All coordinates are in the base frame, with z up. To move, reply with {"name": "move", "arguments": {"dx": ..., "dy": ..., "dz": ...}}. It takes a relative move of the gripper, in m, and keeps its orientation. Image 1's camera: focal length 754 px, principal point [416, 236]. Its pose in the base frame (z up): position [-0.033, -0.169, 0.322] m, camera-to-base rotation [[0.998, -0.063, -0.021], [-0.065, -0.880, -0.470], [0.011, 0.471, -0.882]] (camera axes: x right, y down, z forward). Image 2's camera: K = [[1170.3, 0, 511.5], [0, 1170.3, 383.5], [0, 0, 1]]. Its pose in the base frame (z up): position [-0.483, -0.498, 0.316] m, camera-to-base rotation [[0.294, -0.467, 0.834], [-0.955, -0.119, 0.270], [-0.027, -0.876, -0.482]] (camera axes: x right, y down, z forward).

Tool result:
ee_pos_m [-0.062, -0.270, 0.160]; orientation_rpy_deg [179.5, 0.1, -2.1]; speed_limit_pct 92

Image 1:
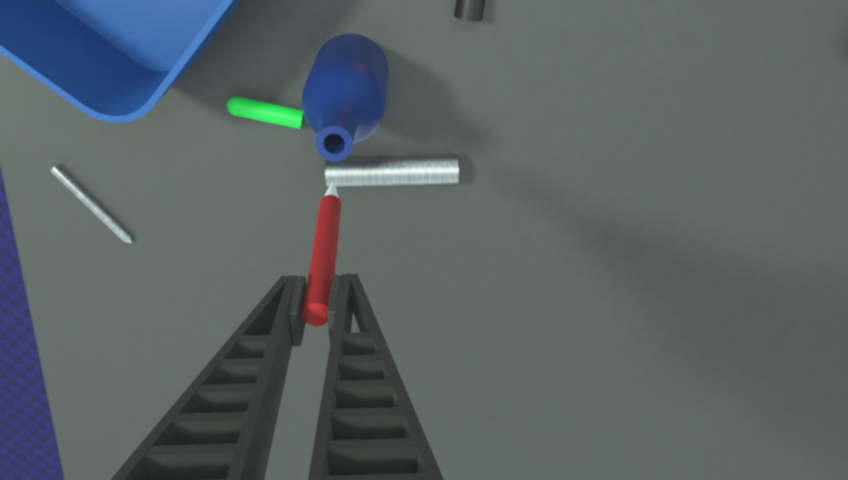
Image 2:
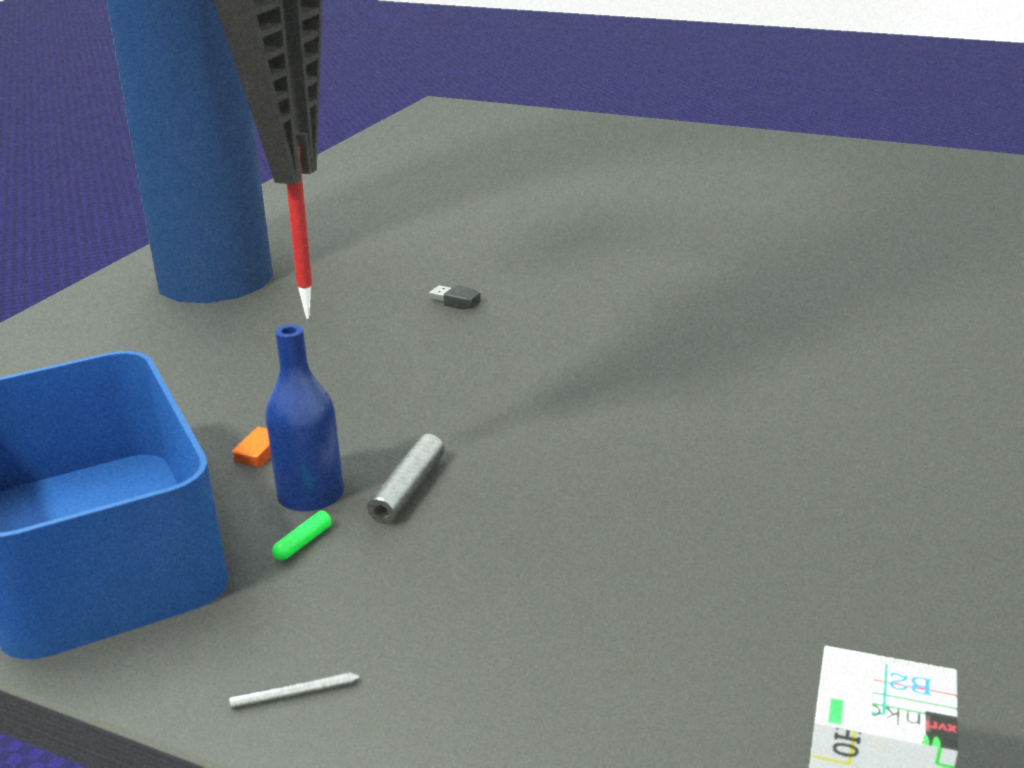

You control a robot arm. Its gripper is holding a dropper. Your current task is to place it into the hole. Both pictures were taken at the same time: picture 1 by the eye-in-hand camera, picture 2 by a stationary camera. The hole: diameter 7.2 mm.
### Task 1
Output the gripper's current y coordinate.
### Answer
-0.270
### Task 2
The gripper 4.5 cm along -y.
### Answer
{"name": "move", "arguments": {"dx": 0.000, "dy": -0.045, "dz": 0.000}}
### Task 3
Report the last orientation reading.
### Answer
[179.5, 0.1, -2.1]
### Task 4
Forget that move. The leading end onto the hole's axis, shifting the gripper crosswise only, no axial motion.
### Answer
{"name": "move", "arguments": {"dx": 0.001, "dy": 0.011, "dz": 0.000}}
